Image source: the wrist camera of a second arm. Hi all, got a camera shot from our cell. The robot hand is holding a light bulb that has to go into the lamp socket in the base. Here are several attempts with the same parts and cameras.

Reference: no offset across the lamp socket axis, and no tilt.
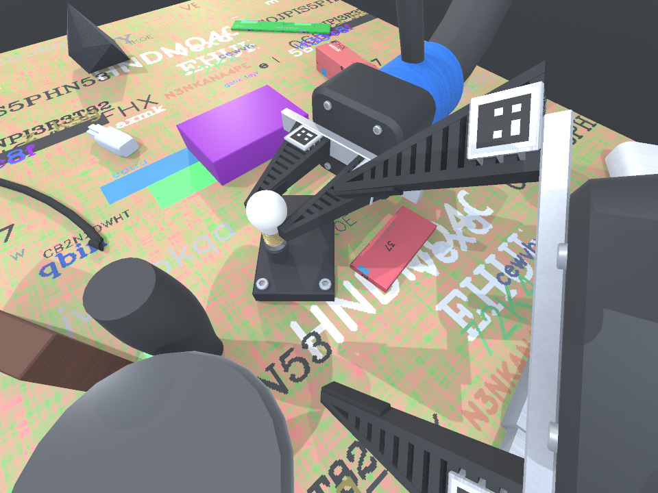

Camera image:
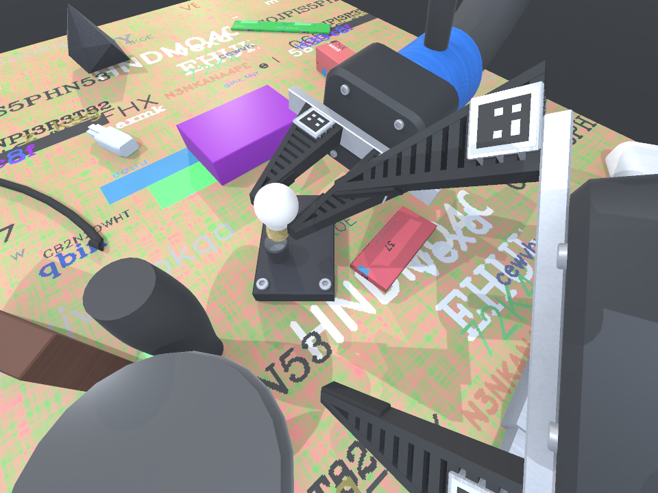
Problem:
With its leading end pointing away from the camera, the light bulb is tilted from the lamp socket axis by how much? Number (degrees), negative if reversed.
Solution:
7
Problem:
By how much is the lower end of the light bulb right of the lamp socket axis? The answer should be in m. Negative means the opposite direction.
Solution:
0.0026
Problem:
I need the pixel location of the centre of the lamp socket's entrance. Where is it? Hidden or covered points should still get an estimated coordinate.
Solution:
[275, 241]
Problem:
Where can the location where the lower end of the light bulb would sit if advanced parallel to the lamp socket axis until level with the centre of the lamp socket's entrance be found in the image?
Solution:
[281, 247]

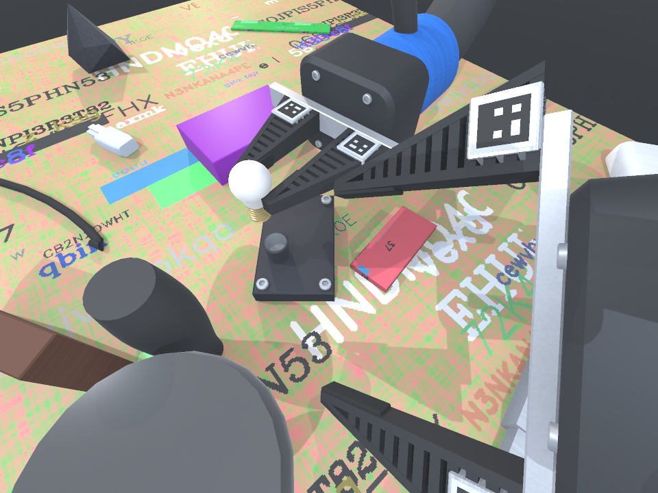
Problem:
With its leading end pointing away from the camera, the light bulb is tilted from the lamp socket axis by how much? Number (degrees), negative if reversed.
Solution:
0
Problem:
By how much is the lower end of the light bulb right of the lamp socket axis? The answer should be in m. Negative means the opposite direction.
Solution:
-0.0036
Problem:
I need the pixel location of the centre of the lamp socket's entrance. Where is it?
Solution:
[275, 241]
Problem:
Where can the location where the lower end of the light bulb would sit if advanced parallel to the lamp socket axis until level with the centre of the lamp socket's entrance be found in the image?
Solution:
[266, 231]

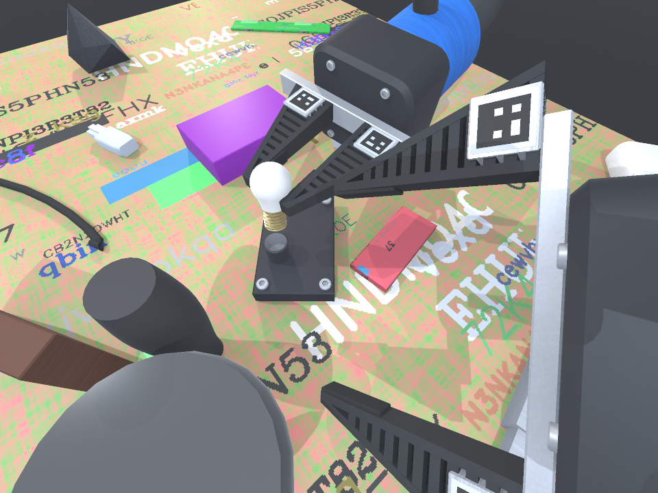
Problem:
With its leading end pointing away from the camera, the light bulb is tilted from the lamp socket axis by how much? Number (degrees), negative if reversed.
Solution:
-17
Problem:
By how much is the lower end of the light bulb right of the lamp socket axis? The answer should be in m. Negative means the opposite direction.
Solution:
0.0025
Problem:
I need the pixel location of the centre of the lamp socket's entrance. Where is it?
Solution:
[275, 241]
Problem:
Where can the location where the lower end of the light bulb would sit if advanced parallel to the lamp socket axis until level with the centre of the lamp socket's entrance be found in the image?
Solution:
[280, 241]

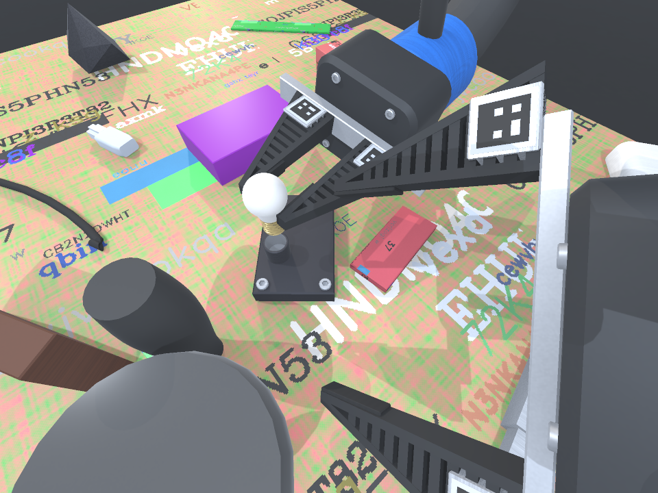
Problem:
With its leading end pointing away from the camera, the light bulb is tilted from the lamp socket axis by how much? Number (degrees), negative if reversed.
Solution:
1
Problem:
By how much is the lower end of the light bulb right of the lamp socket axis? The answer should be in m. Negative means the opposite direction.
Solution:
0.0018
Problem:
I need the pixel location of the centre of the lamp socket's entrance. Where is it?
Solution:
[275, 241]
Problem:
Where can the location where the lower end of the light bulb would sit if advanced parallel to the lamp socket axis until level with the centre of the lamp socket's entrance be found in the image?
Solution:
[279, 245]
